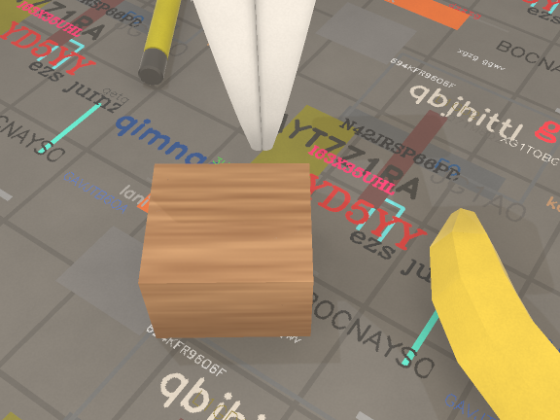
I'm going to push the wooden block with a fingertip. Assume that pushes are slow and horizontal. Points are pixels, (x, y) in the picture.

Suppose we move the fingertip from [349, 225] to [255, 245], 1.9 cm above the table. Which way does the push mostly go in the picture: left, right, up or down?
left

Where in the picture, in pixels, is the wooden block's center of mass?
[233, 250]

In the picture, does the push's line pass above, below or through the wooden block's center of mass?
Through it

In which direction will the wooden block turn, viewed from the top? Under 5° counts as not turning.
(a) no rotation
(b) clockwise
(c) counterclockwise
a
